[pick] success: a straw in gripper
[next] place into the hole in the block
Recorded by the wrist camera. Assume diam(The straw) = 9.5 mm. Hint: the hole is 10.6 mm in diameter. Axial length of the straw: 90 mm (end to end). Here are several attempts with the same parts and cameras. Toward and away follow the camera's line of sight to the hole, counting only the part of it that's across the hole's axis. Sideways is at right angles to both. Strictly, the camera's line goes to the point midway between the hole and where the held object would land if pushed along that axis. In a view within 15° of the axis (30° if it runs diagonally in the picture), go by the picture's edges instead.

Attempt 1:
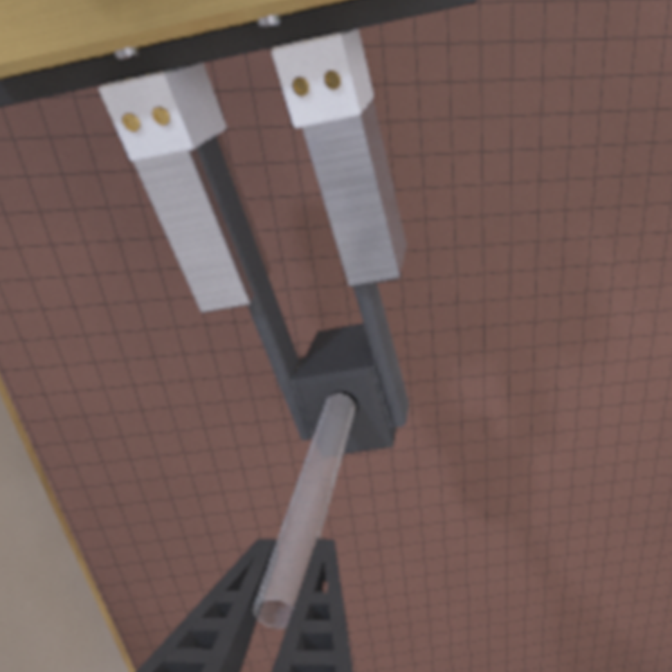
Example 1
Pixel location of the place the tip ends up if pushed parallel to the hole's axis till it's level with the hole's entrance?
(342, 399)
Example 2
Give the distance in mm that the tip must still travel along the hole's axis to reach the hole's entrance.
4.4 mm

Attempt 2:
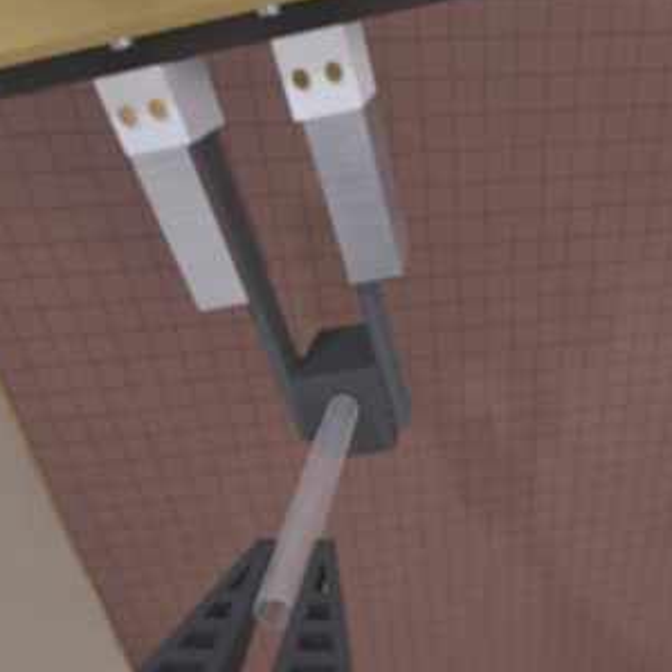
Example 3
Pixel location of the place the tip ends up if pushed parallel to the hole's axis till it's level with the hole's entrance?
(344, 405)
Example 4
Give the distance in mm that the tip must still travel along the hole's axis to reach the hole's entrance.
0.5 mm

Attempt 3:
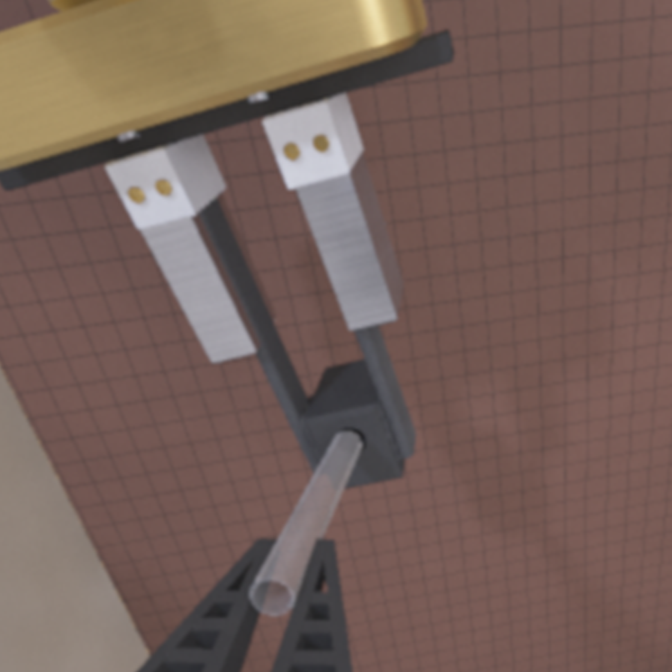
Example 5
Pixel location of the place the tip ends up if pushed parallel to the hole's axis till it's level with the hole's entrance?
(350, 435)
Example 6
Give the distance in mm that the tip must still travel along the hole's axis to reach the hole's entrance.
5.7 mm

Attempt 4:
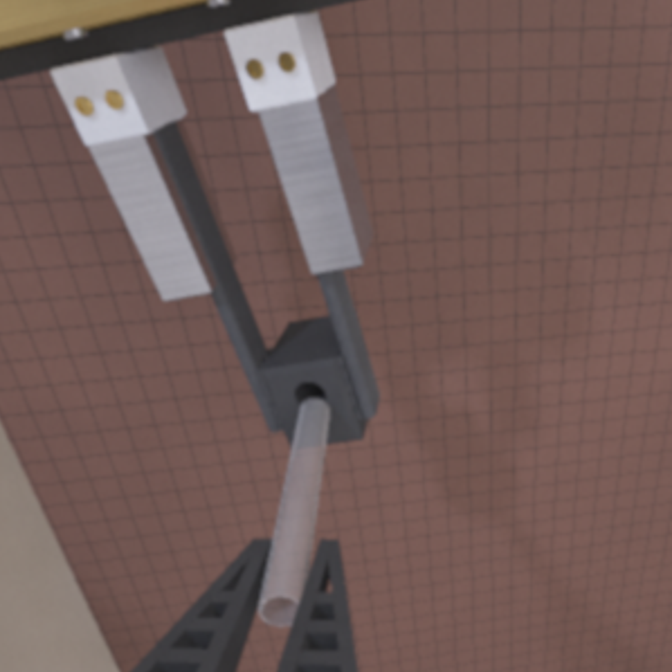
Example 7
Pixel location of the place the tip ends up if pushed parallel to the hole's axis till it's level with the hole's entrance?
(317, 404)
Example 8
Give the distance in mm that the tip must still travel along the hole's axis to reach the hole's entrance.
4.4 mm

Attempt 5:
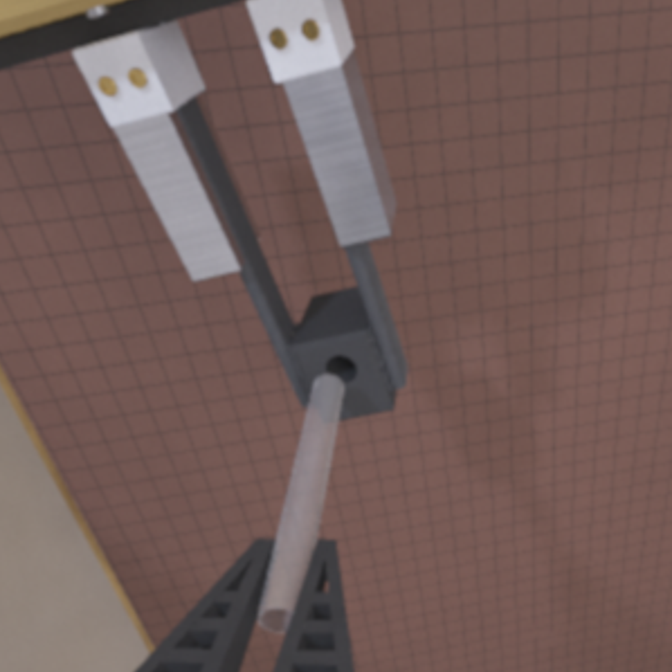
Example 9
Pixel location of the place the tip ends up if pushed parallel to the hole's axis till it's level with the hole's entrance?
(333, 370)
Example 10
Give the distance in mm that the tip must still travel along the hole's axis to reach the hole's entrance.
10.9 mm

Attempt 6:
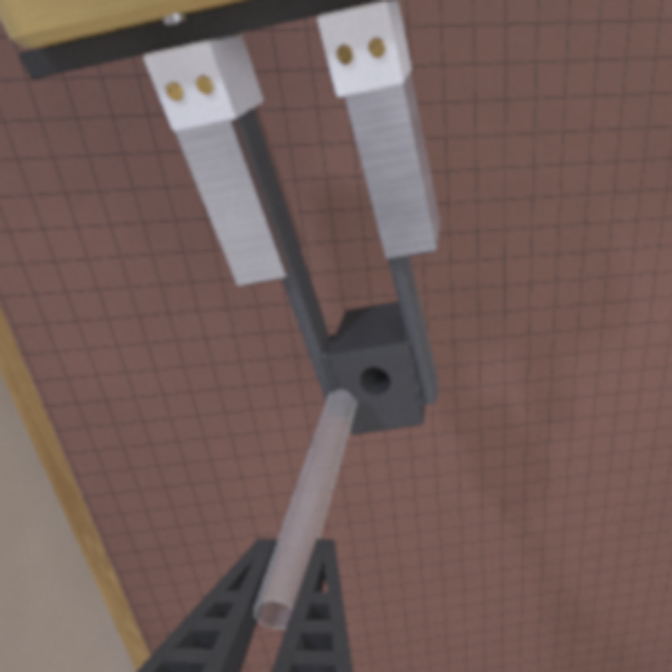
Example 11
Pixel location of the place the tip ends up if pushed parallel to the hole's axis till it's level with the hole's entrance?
(346, 389)
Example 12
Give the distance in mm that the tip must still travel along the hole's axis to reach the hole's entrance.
9.5 mm

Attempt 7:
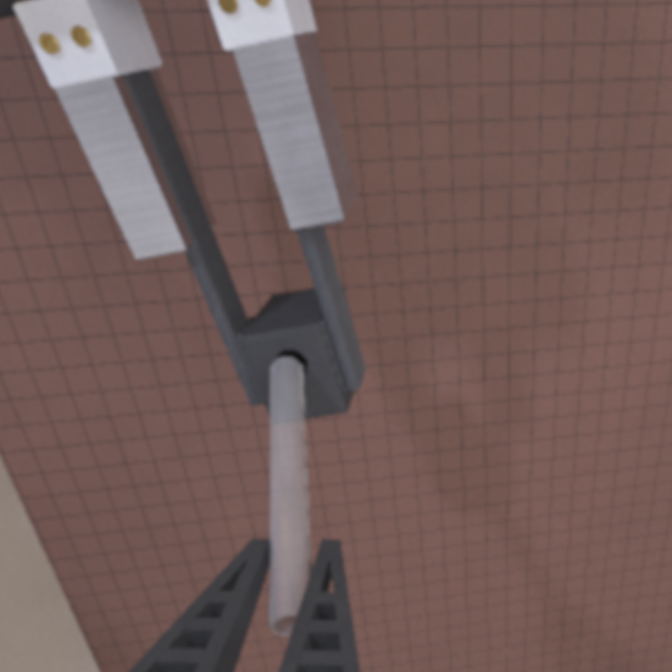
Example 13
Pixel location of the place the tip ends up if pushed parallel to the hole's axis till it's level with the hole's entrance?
(290, 363)
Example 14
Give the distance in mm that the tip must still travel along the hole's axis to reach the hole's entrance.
4.4 mm

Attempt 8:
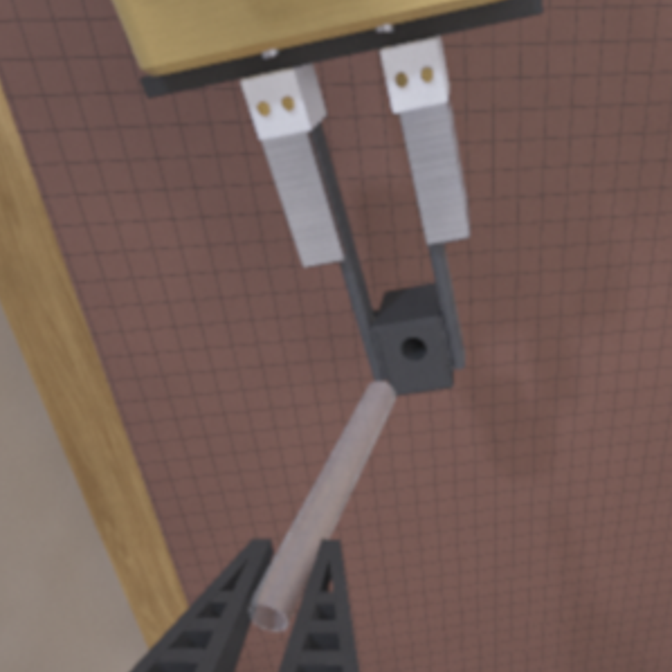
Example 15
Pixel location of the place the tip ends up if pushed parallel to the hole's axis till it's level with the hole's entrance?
(397, 327)
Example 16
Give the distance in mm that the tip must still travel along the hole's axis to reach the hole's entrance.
54.5 mm
